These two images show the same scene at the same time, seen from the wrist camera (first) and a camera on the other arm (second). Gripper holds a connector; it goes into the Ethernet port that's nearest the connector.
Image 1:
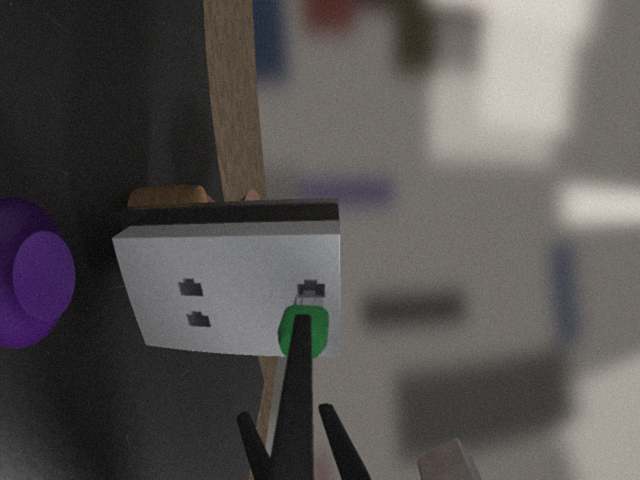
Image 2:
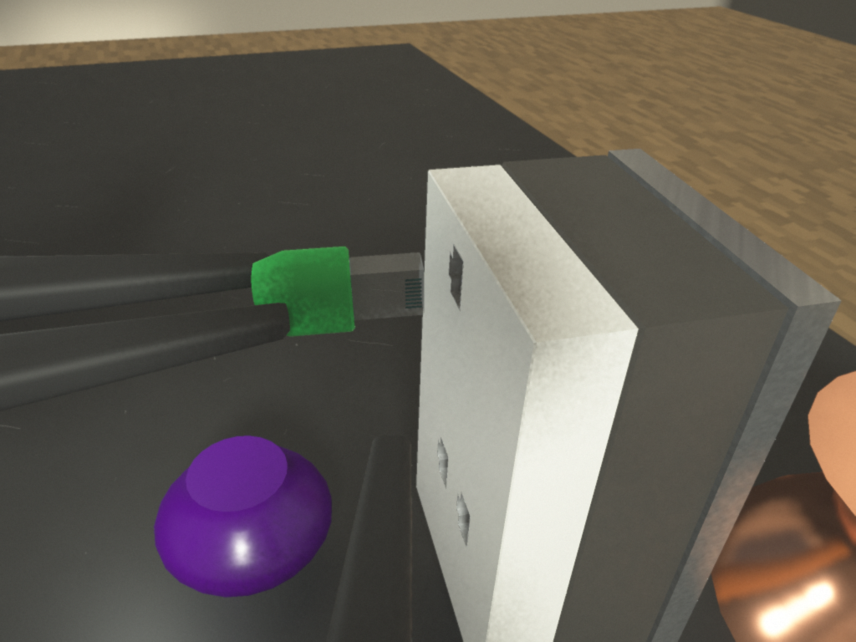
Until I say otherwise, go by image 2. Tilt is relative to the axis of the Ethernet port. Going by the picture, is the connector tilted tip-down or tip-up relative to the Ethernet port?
tip-down

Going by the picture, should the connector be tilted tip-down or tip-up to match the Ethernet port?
tip-up

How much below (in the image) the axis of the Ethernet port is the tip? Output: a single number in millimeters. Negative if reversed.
0.6

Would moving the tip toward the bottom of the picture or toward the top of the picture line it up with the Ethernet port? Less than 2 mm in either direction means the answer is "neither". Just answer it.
neither

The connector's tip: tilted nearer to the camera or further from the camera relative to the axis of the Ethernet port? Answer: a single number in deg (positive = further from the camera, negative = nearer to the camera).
-7
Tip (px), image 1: (309, 301)
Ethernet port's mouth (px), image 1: (311, 290)
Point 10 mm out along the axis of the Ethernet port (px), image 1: (310, 303)
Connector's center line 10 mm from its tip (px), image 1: (307, 312)
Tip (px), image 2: (422, 283)
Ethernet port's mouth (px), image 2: (456, 277)
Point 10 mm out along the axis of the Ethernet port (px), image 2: (411, 282)
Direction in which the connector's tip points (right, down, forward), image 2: [0.99, -0.08, 0.11]
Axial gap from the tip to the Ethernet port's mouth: 7.9 mm
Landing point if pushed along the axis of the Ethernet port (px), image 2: (457, 279)
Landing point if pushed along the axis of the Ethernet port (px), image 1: (310, 292)

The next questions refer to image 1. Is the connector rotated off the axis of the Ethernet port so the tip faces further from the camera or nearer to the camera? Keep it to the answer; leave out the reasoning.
Further

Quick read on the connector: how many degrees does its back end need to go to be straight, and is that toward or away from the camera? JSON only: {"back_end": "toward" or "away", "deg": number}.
{"back_end": "away", "deg": 6}
